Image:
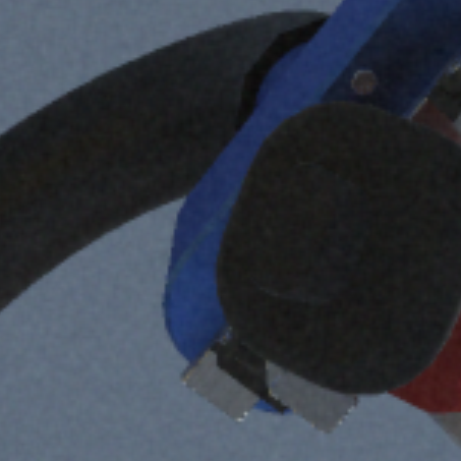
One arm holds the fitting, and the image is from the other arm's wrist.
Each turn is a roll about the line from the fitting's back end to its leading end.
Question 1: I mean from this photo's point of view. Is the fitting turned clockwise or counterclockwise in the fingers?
Counterclockwise

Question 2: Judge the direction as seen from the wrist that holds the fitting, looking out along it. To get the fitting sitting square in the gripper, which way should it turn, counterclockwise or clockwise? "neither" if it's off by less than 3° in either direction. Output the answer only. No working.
Counterclockwise

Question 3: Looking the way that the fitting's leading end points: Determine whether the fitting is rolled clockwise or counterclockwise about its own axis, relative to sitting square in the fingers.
Clockwise

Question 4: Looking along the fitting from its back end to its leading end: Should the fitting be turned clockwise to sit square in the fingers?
No
